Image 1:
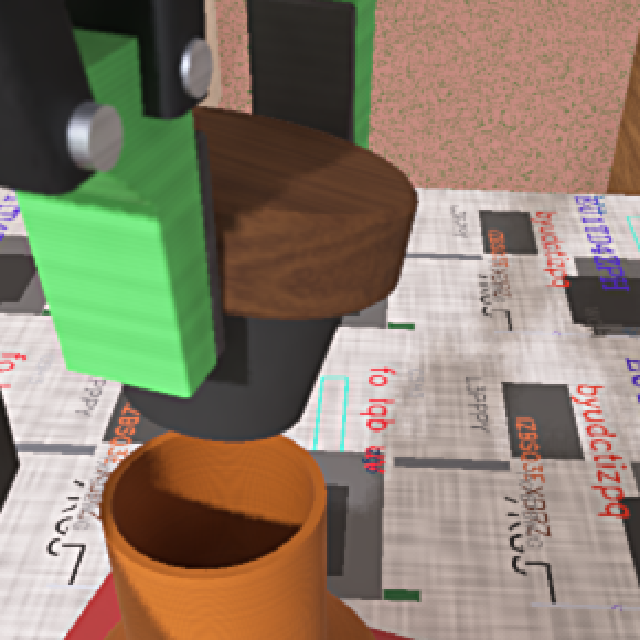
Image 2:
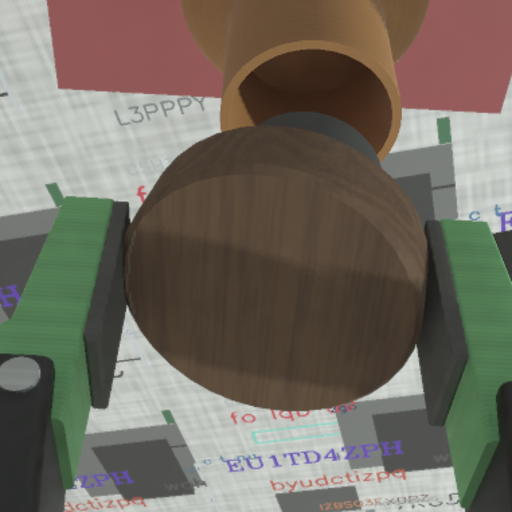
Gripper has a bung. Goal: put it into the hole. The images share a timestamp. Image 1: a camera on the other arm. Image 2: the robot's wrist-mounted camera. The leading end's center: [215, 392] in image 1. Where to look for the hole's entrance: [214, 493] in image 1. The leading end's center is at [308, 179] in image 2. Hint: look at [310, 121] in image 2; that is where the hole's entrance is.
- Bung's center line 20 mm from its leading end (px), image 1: [236, 257]
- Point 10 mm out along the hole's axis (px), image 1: [208, 443]
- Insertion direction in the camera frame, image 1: [-0.03, 0.77, 0.64]
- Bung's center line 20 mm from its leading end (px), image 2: [285, 247]
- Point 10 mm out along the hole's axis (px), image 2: [311, 153]
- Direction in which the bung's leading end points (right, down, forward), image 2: [0.21, -0.54, 0.81]
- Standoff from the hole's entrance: 18.9 mm
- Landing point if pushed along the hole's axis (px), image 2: [306, 114]
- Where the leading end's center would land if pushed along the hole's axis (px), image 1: [225, 491]
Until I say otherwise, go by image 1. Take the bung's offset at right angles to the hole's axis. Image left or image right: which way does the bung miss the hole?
Image right
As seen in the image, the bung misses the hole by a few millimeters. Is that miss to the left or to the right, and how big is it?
To the right, 1.6 mm
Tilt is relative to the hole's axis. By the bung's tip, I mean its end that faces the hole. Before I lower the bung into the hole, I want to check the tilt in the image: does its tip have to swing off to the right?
Yes
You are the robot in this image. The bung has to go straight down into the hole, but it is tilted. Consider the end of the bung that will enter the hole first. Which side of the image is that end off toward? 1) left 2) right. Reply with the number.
1
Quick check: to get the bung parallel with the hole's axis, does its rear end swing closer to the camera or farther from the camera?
Closer
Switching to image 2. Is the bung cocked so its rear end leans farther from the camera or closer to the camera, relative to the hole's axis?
Closer
